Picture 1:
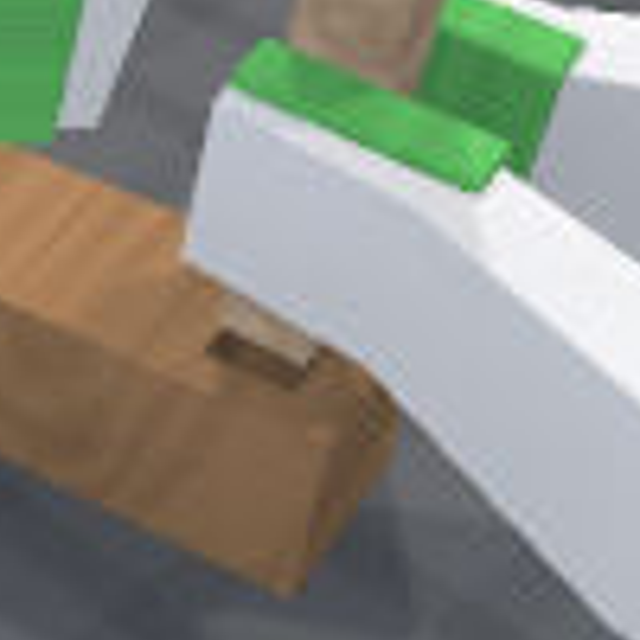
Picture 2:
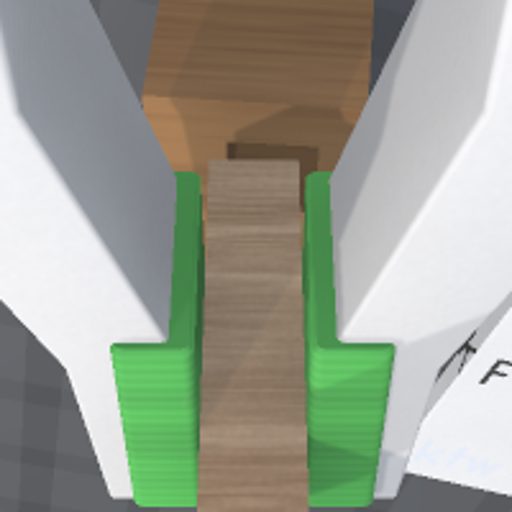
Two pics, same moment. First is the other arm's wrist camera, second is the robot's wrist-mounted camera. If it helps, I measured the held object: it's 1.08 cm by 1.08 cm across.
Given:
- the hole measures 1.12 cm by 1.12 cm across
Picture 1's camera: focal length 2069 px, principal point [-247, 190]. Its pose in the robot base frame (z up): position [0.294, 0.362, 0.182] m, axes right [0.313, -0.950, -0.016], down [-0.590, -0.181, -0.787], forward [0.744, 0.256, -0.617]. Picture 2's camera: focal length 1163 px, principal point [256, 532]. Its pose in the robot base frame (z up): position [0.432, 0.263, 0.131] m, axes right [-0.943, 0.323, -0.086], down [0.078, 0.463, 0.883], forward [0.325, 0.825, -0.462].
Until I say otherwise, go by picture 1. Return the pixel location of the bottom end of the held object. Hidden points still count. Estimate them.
[283, 316]
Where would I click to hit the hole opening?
[270, 345]
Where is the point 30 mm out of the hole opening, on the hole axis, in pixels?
[310, 130]
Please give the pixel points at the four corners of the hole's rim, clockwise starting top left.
[247, 300], [337, 338], [294, 394], [202, 353]
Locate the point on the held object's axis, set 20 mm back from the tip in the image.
[318, 190]
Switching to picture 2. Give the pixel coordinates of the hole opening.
[272, 178]
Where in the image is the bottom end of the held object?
[253, 194]
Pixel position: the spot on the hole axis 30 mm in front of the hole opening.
[250, 375]
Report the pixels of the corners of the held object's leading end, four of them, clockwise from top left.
[208, 159], [298, 159], [296, 227], [211, 227]
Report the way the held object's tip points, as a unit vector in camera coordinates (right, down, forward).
[0.00, -0.84, 0.54]
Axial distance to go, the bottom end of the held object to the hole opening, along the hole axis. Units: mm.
3.0 mm
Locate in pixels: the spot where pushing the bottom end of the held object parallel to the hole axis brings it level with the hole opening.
[255, 176]
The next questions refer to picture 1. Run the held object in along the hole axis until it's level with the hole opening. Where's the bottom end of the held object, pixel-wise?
[279, 336]
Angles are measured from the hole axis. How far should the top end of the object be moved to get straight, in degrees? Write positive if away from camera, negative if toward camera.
+6.3°
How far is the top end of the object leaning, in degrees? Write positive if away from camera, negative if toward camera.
-6.3°
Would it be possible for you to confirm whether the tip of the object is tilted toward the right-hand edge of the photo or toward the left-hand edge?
It is tilted toward the left-hand edge.
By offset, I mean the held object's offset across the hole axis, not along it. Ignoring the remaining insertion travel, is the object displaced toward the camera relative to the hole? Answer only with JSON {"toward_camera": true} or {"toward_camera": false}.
{"toward_camera": false}
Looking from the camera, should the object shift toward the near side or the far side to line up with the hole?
Near side
